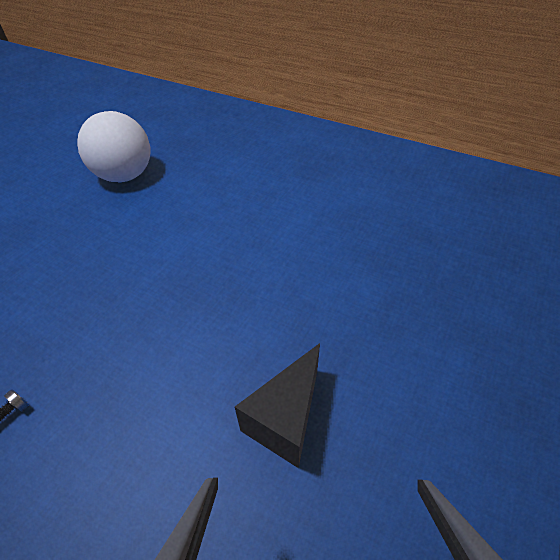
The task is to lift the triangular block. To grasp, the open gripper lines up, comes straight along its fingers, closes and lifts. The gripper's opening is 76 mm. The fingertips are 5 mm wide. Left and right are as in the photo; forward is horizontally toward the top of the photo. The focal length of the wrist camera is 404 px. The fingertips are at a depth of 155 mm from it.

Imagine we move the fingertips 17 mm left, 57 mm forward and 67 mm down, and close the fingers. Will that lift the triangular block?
Yes

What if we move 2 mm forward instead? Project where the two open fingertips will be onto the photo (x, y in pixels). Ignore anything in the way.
(218, 478) and (416, 480)

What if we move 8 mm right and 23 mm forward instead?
(241, 423) and (423, 425)
